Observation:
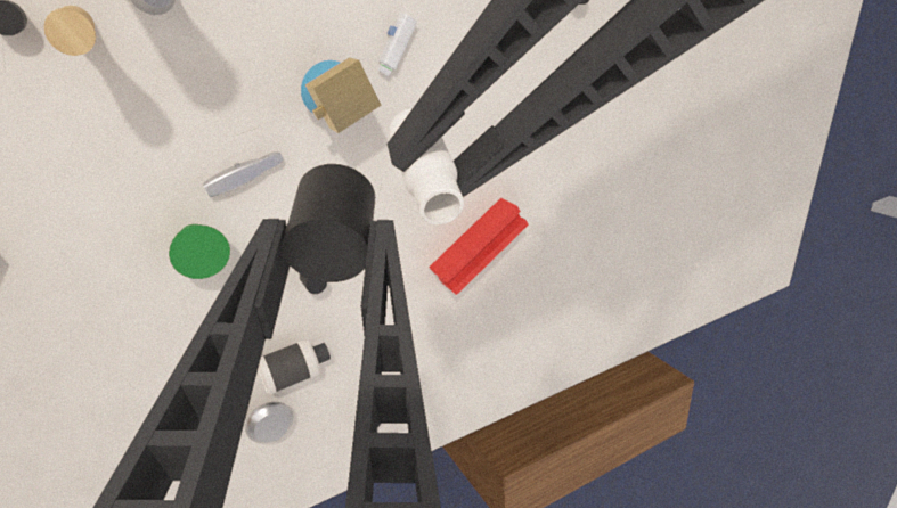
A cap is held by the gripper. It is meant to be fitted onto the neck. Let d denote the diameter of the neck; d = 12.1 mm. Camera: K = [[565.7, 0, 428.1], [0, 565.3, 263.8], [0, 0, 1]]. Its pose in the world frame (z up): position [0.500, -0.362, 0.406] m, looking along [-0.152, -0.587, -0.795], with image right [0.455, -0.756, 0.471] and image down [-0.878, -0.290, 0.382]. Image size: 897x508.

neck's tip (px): (442,207)
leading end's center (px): (337,195)
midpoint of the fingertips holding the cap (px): (331,237)
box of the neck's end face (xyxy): [420, 189, 463, 225]
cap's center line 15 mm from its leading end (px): (328,240)
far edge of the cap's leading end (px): (347,224)
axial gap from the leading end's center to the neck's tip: 10.6 mm
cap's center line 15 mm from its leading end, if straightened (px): (344,239)
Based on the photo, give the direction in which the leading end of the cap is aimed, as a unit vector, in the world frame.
[0.51, -0.22, -0.83]
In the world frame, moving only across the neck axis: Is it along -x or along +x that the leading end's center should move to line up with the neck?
+x
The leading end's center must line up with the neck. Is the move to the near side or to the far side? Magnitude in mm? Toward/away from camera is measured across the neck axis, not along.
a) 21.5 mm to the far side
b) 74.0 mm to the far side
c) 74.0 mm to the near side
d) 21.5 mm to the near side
a
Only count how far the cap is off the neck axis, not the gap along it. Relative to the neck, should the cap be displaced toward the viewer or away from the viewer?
Away from the viewer
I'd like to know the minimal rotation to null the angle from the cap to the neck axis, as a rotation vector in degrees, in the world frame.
[10, 8, 4]
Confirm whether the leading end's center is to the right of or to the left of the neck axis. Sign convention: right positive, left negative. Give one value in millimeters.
-23.7
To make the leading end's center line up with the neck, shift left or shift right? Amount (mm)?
right, 23.7 mm
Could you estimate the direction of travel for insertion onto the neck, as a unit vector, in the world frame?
[0.40, -0.04, -0.92]
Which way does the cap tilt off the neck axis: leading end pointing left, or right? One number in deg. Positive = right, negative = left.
13
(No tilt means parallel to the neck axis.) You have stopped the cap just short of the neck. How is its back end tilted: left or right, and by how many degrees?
Left, 13°
